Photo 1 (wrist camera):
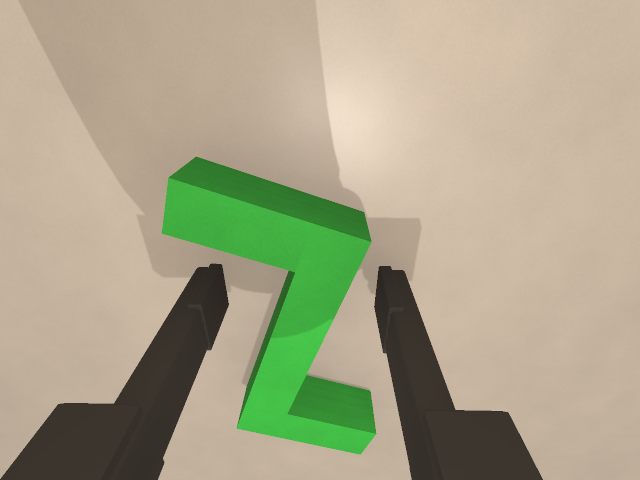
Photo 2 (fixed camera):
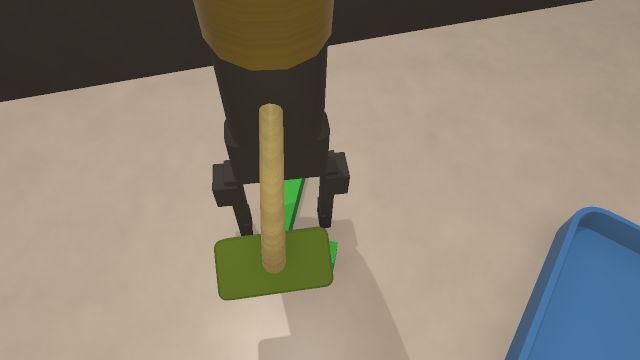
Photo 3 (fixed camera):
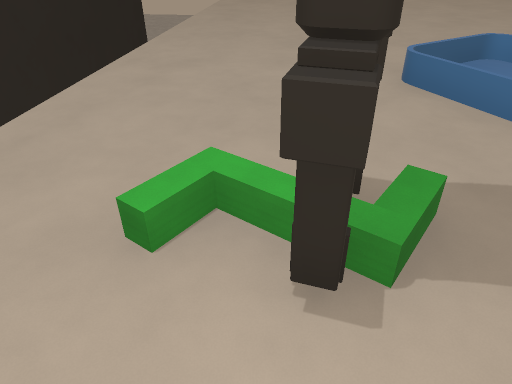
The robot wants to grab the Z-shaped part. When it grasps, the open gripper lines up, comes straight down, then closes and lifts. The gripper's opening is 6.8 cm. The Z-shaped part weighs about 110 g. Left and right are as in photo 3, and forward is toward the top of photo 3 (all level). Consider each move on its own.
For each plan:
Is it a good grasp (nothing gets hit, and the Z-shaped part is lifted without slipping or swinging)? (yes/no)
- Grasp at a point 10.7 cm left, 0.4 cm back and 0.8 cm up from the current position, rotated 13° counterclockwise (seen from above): no
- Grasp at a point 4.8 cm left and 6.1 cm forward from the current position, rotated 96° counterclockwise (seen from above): no
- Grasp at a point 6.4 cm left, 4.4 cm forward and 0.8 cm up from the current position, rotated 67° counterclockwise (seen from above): no
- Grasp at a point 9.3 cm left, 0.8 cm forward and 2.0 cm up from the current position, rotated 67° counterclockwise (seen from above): no
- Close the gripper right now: yes
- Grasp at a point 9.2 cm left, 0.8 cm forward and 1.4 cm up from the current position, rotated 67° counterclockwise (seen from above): yes
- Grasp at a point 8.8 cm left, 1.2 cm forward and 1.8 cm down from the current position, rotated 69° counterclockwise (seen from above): no
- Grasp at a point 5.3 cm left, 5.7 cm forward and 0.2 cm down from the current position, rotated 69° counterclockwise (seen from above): no
